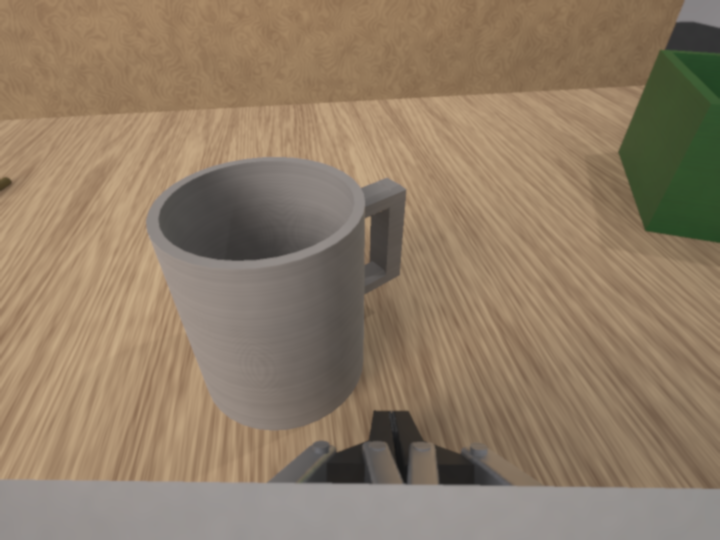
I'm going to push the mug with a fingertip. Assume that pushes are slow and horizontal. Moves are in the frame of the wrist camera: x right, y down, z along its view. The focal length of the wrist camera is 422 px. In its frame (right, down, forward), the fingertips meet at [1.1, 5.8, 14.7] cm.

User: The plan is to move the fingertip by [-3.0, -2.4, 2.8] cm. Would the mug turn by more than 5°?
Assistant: No

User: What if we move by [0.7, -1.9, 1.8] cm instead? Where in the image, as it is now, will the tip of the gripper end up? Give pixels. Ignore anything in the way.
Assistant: [406, 371]
